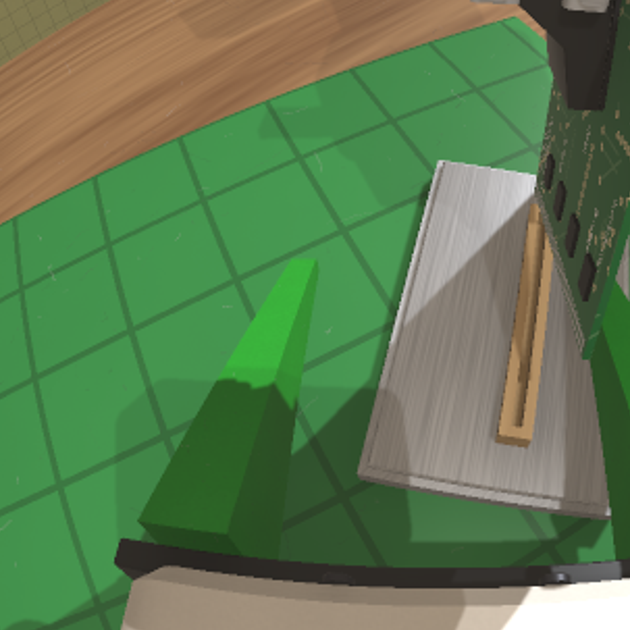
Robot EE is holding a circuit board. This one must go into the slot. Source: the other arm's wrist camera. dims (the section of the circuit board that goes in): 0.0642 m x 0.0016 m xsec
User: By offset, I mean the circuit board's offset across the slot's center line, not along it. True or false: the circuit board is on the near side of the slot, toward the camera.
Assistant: False
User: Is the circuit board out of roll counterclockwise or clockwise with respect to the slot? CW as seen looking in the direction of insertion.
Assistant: Counterclockwise
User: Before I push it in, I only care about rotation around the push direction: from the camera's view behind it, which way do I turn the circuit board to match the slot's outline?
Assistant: Clockwise
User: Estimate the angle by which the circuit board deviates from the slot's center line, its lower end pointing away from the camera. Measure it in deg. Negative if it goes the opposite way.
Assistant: -20.0
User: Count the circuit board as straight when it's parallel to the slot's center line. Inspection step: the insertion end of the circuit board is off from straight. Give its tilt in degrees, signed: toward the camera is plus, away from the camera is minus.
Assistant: 20.0°
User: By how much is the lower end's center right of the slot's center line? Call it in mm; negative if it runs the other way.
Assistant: 2.4
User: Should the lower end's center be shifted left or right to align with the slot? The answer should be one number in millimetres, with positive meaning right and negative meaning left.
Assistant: -2.4
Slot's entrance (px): (532, 308)
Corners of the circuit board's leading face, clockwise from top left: (534, 194), (540, 194), (588, 356), (580, 356)
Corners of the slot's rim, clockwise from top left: (538, 212), (548, 213), (522, 427), (510, 425)
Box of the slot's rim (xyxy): [510, 212, 548, 427]
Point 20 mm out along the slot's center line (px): (544, 266)
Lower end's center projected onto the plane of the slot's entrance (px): (542, 307)
